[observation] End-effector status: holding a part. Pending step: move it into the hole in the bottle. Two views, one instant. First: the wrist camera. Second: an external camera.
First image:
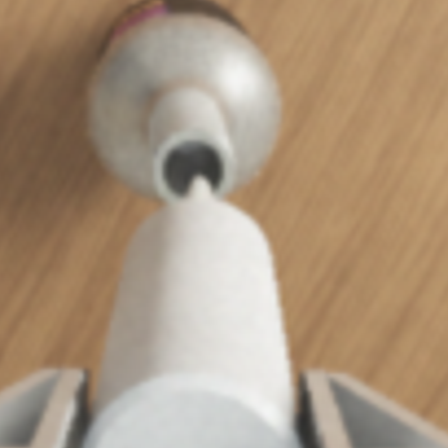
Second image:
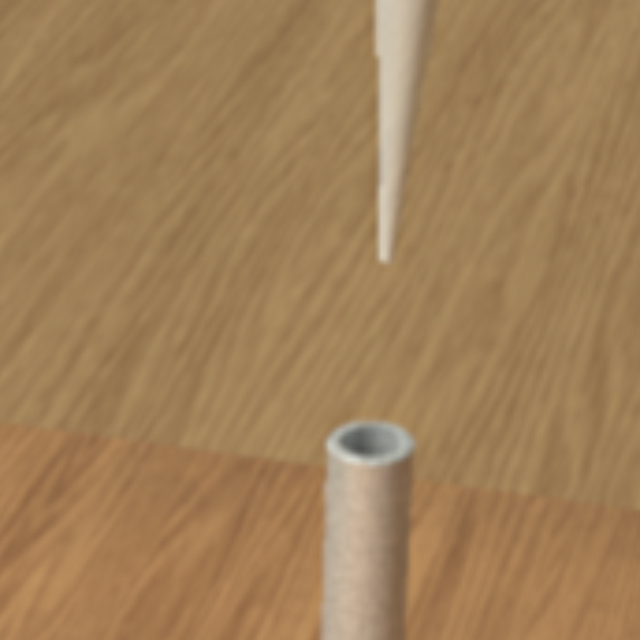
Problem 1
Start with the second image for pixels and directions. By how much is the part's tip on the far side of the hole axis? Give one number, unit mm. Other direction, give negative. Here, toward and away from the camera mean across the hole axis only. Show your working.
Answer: Tip at (386, 260), hole at (371, 441)
Gap along the axis ≈ 38.4 mm
Pushed straight in, it lands at (378, 453)
Its miss has a component of 12.0 px to the near side
Scale that way ≈ 2.65 px/mm
Offset = 12.0 / 2.65 = 4.5 mm
Answer: -4.5
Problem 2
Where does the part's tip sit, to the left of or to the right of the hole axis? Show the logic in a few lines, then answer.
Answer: Tip at (386, 260), hole at (371, 441)
Gap along the axis ≈ 38.4 mm
Pushed straight in, it lands at (378, 453)
Its miss has a component of 7.9 px right
Scale that way ≈ 5.49 px/mm
Offset = 7.9 / 5.49 = 1.4 mm
Answer: right
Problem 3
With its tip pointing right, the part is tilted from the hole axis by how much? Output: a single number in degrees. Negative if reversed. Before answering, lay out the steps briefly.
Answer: Tip at (386, 260)
30 mm back along its center line: (400, 97)
If it were straight, that would be at (393, 97)
The difference has a component of 6.8 px right
At about 5.94 px/mm, that's 6.8 / 5.94 = 1.1 mm
Its tail end leans asin(1.1 / 30) = 2° that way, so its tip points left
Answer: -2
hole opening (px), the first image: (193, 170)
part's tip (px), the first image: (199, 185)
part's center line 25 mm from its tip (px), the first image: (198, 218)
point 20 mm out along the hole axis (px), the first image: (196, 191)
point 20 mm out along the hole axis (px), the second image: (375, 342)
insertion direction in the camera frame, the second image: [0.02, 0.82, 0.58]
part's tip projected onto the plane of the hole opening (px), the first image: (192, 145)
